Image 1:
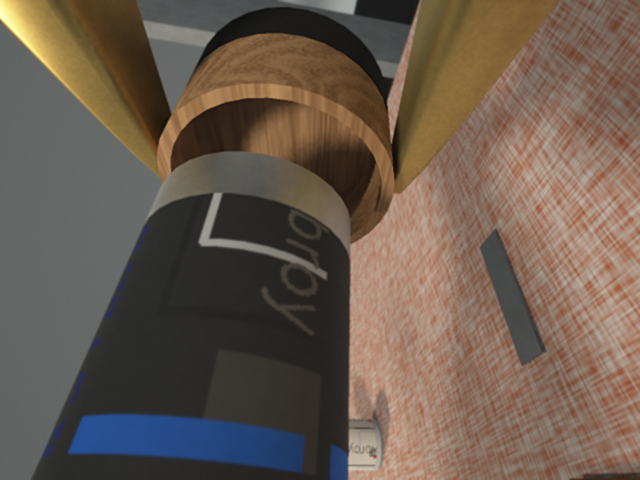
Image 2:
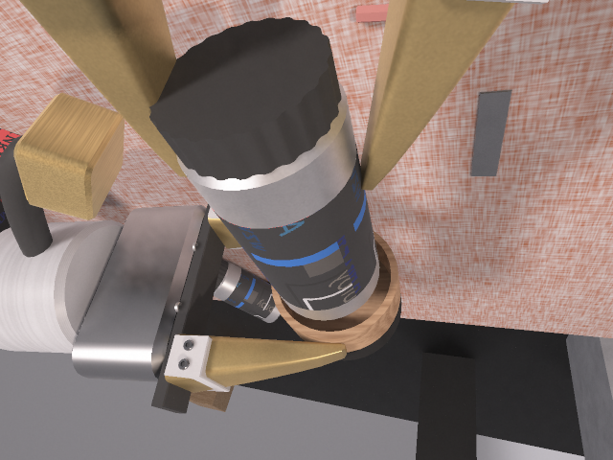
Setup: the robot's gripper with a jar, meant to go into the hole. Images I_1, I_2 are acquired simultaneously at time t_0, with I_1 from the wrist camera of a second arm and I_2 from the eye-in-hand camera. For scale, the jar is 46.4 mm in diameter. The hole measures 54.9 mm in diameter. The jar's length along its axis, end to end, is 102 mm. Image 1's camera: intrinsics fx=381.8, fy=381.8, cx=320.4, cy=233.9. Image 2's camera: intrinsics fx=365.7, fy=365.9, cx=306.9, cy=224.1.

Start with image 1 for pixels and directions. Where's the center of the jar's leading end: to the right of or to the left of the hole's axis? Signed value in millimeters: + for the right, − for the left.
-3
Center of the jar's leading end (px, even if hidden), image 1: [257, 219]
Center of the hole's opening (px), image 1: [277, 190]
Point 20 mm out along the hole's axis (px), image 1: [266, 251]
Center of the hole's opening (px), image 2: [332, 274]
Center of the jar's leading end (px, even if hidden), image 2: [327, 271]
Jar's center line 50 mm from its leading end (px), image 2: [297, 206]
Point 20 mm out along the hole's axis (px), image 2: [323, 254]
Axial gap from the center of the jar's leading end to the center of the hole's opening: 10 mm
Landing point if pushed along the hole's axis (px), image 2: [332, 281]
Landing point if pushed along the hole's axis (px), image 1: [263, 189]
